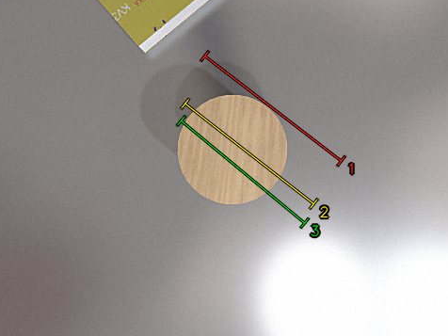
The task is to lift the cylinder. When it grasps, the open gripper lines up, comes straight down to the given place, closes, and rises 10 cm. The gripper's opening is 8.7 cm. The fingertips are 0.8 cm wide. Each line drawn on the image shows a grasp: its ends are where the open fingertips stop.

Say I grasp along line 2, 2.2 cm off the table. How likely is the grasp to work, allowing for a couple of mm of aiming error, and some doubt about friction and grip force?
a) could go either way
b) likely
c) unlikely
b
